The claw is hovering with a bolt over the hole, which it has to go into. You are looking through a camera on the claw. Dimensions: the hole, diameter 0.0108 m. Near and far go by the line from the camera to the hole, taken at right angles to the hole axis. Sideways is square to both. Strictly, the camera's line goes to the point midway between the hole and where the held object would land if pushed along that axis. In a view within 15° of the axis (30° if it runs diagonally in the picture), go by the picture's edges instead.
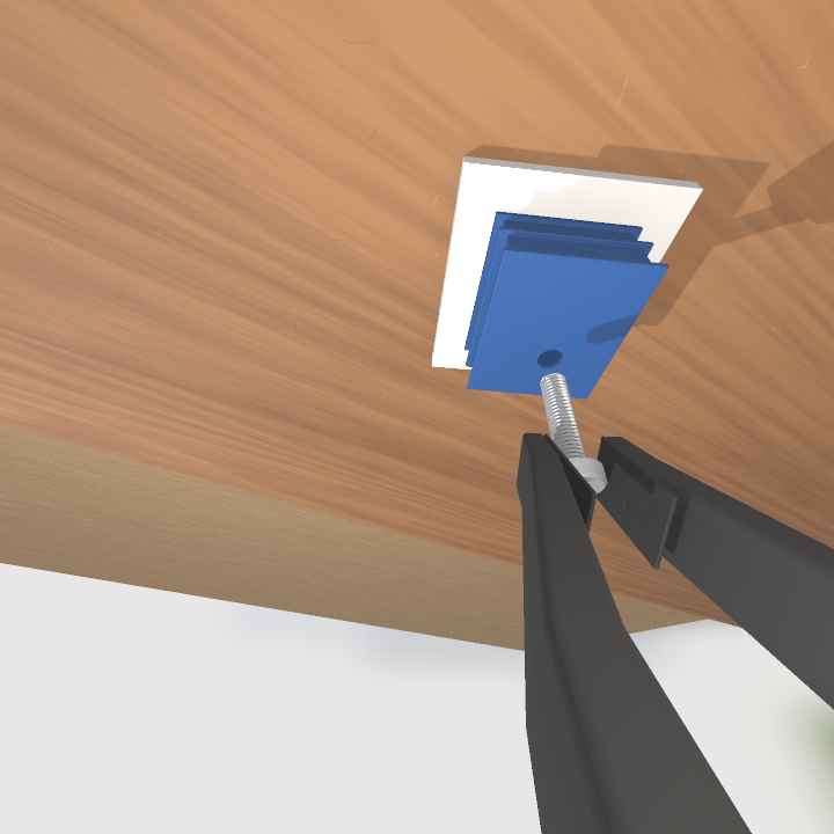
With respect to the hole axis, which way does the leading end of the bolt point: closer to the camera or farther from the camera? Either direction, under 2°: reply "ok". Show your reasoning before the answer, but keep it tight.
Leading end at (552, 380)
30 mm back along its center line: (567, 444)
If it were straight, that would be at (568, 441)
The difference has a component of 3.1 px farther from the camera
At about 1.59 px/mm, that's 3.1 / 1.59 = 1.9 mm
Its tail end leans asin(1.9 / 30) = 4° that way, so its leading end points closer to the camera
Final answer: closer
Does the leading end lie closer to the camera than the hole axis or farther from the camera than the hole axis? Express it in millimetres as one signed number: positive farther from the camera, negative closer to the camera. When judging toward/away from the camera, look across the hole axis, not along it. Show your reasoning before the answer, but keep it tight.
Leading end at (552, 380), hole at (550, 359)
Gap along the axis ≈ 18.0 mm
Pushed straight in, it lands at (544, 350)
Its miss has a component of 9.4 px closer to the camera
Scale that way ≈ 1.66 px/mm
Offset = 9.4 / 1.66 = 5.7 mm
Final answer: -5.7
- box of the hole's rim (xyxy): [537, 349, 562, 368]
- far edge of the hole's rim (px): (552, 367)
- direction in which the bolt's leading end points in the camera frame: [0.03, -0.81, 0.58]
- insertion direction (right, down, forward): [0.03, -0.77, 0.64]
